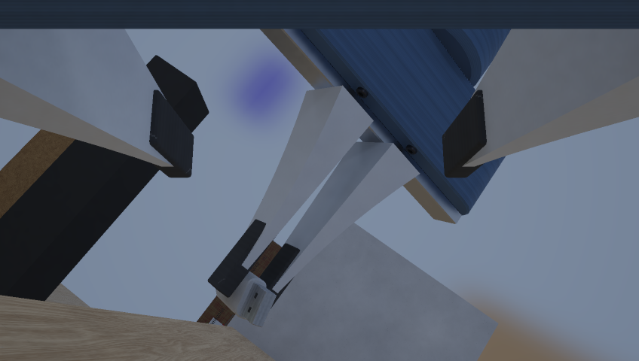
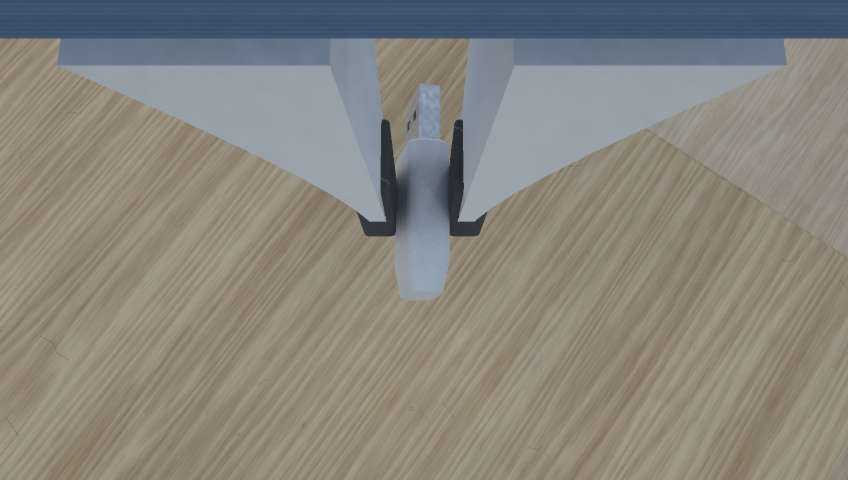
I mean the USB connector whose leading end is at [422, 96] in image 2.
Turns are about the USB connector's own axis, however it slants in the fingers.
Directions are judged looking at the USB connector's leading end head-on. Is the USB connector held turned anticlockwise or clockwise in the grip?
anticlockwise
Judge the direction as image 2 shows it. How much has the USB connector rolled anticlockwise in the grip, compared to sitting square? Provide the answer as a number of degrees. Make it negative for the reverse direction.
-14.5
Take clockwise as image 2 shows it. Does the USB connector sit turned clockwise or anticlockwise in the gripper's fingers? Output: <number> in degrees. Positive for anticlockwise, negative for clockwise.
-14.5
